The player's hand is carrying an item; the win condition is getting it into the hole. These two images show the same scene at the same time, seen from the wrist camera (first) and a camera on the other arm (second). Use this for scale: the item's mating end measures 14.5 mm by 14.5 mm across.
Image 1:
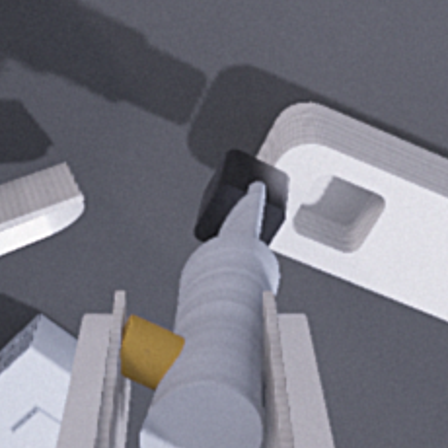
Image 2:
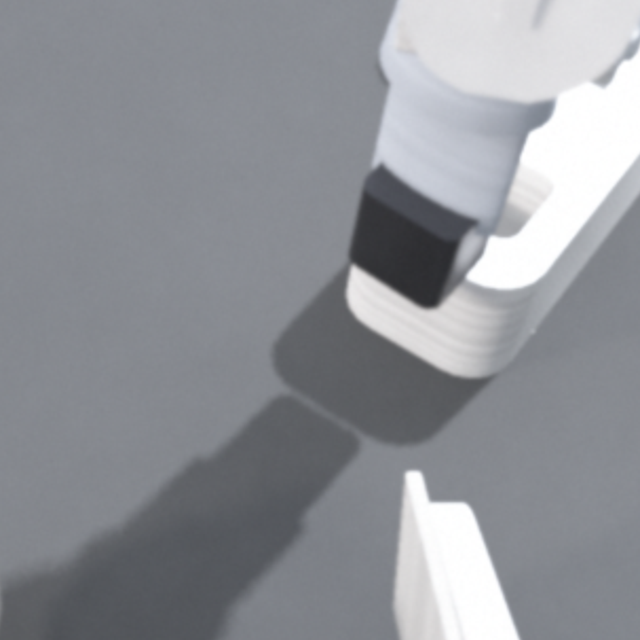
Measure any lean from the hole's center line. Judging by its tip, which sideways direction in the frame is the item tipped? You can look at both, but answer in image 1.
Right
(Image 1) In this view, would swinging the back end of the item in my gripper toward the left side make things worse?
Yes
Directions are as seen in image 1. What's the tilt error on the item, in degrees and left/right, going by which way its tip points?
4° right
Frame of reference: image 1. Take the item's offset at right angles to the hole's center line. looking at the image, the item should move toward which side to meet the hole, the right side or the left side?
the right side
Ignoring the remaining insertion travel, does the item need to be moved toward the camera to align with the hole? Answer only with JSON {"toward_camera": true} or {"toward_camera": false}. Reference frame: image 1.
{"toward_camera": false}
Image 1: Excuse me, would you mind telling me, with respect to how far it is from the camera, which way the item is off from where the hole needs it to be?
Too near the camera
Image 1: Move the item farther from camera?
Yes
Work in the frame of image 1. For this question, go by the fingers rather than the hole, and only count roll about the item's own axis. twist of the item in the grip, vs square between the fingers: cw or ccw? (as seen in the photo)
cw
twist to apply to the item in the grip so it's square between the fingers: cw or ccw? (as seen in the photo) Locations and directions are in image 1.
ccw
